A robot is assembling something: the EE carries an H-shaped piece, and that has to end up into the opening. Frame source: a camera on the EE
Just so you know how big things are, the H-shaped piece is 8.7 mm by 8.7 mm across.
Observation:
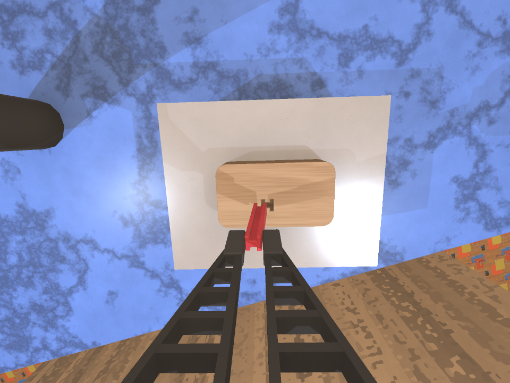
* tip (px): x=260, y=208
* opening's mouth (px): x=267, y=205
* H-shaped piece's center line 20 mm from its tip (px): x=257, y=221
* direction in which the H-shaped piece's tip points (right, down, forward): [0.11, -0.34, 0.93]
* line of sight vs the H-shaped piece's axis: 25 degrees
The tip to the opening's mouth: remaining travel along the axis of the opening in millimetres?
Can't tell exactly at this size: roughly 0 to 13 mm. A closer look would settle it.
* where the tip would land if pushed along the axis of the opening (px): x=260, y=204
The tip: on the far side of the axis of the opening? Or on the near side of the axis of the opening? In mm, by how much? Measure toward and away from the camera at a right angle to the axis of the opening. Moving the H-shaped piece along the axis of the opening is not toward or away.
near side, 1 mm
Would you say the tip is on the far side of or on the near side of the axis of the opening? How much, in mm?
near side, 1 mm
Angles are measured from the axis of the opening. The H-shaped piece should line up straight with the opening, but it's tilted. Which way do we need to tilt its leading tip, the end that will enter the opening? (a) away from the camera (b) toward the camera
a
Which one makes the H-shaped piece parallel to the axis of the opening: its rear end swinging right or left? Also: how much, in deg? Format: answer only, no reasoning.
right, 5 degrees
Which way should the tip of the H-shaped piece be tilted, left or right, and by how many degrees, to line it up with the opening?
Left, 5 degrees
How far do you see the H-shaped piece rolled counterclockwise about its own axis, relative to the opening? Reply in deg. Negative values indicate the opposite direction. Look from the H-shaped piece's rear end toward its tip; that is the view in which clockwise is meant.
0
